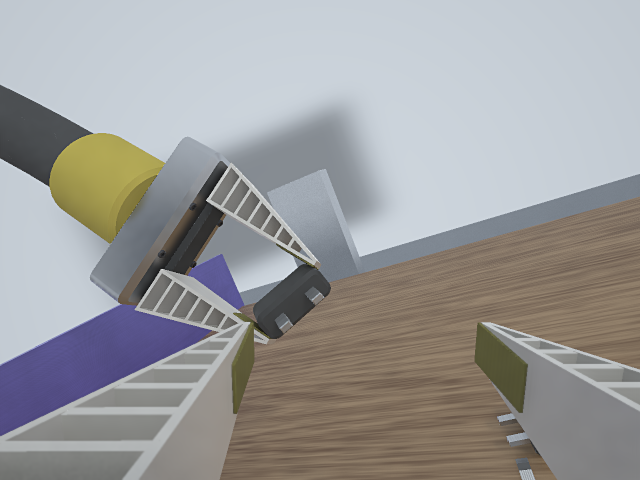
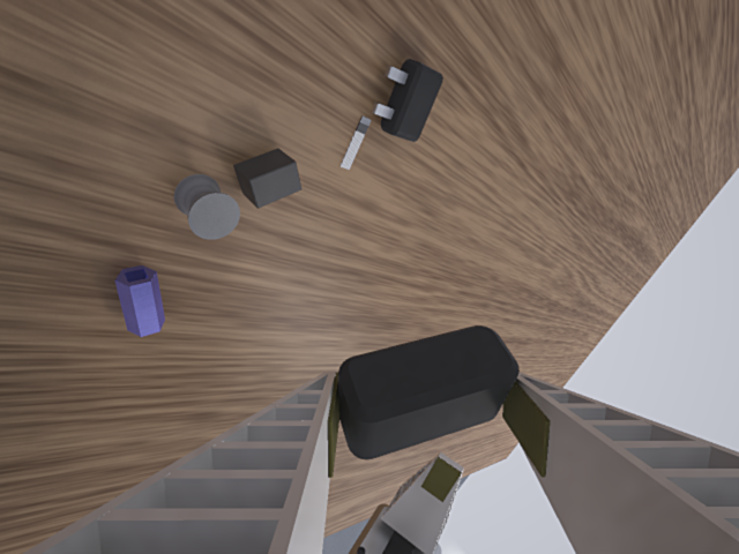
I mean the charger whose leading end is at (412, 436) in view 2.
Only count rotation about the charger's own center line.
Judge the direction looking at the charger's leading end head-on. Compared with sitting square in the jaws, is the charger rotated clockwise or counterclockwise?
Clockwise
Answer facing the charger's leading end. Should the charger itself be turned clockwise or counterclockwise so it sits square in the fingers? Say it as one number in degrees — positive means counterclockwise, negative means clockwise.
18.3
